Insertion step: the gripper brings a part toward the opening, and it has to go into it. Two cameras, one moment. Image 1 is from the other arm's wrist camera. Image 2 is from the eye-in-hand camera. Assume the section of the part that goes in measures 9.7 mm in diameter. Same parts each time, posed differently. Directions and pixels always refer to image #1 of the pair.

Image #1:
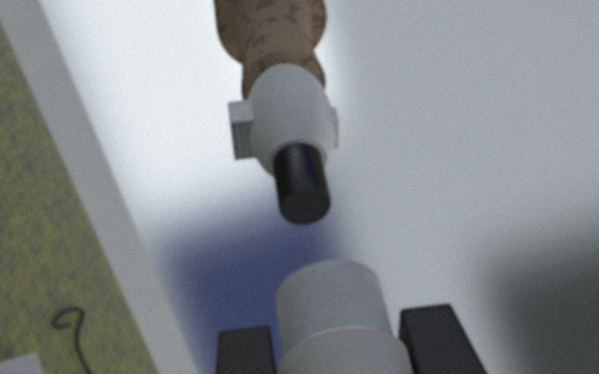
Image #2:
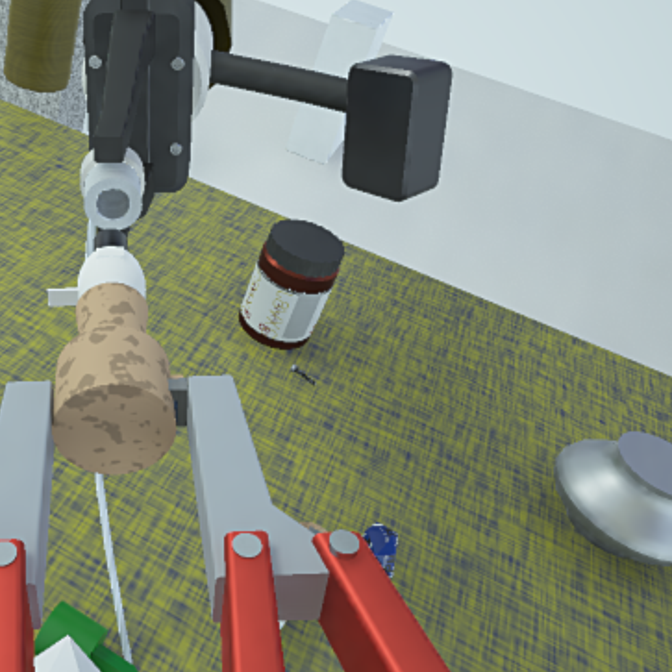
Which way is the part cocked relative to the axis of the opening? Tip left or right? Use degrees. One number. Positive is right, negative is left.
0

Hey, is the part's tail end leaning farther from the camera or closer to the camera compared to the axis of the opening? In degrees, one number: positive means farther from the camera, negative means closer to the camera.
0

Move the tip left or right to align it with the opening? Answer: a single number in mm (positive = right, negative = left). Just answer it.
+1.1

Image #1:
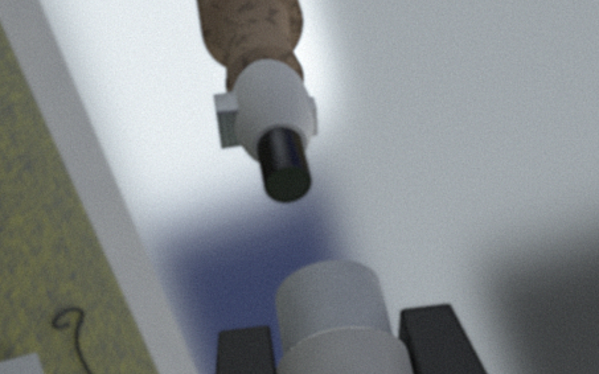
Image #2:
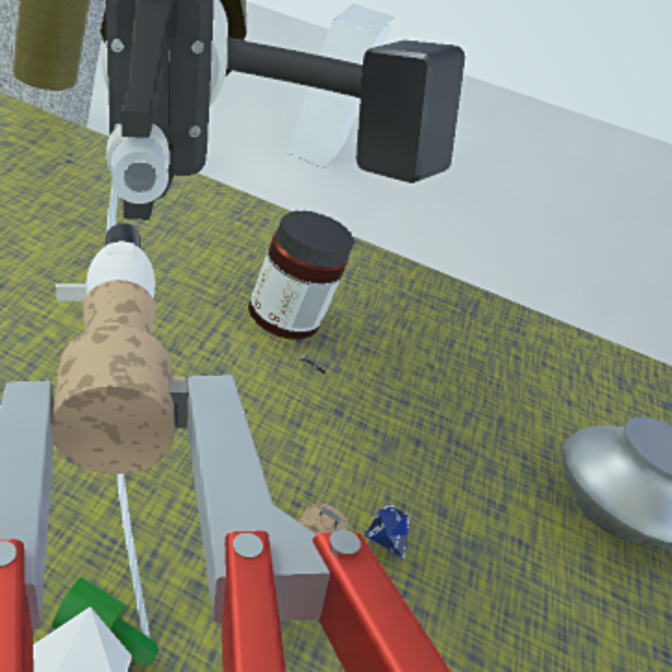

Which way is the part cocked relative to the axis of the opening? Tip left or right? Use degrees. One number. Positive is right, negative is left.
+2

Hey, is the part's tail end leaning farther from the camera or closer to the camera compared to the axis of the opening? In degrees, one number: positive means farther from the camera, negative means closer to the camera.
+3

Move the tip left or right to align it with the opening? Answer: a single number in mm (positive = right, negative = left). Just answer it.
+3.6

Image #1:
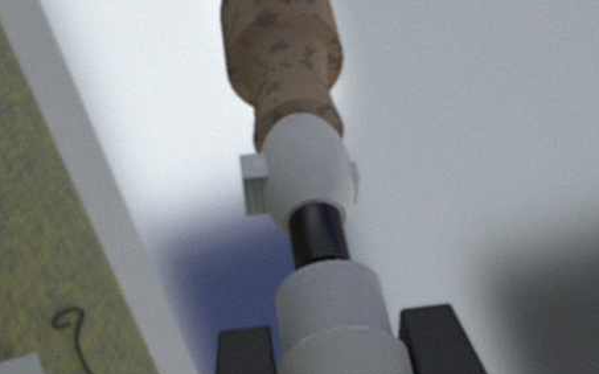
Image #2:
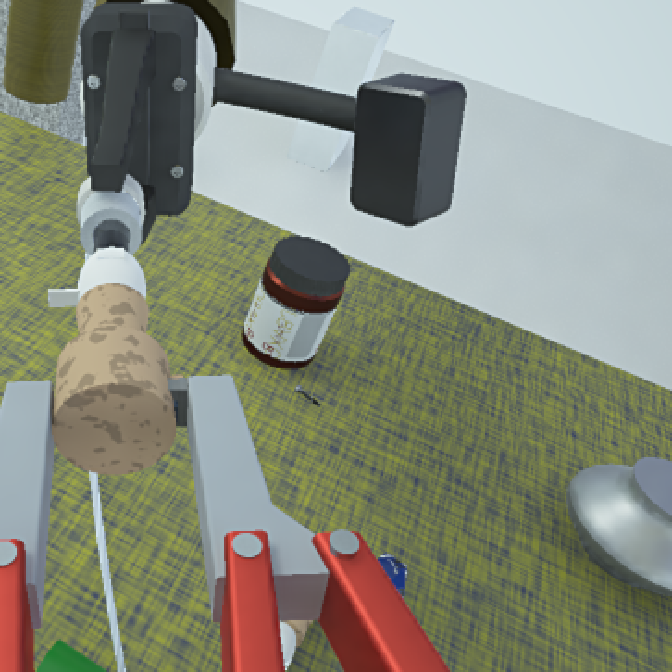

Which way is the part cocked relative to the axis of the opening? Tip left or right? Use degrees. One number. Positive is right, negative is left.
0

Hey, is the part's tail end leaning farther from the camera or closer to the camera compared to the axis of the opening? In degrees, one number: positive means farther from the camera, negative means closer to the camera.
0

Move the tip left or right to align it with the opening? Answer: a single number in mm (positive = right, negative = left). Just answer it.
0.0
